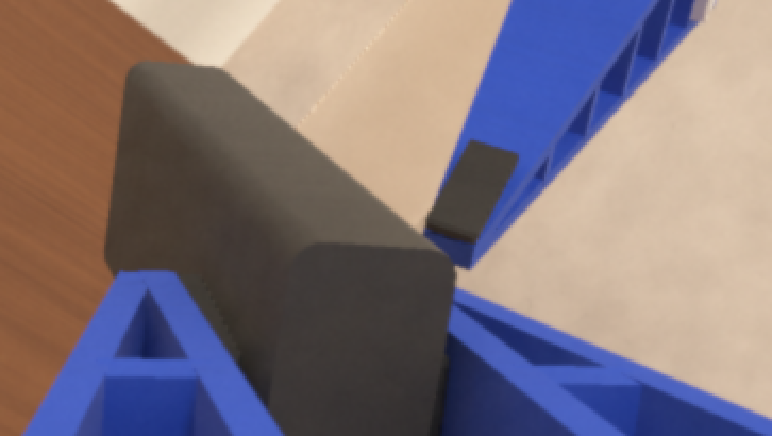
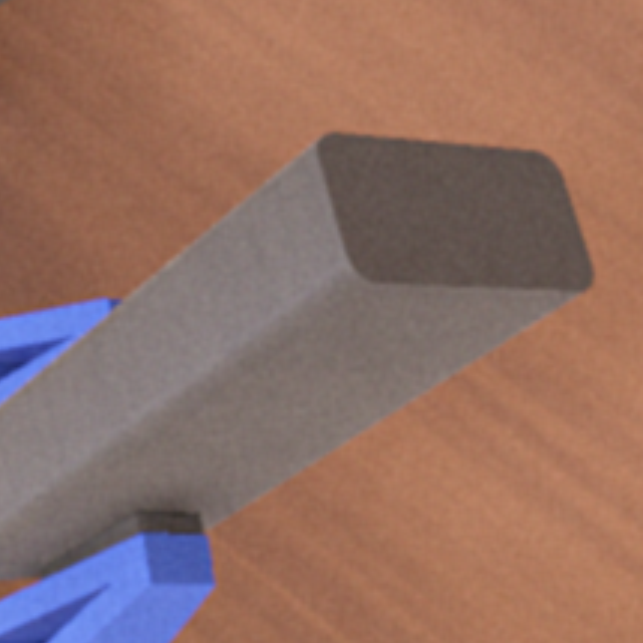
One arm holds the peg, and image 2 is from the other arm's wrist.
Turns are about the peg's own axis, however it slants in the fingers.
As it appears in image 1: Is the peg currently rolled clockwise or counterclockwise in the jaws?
clockwise
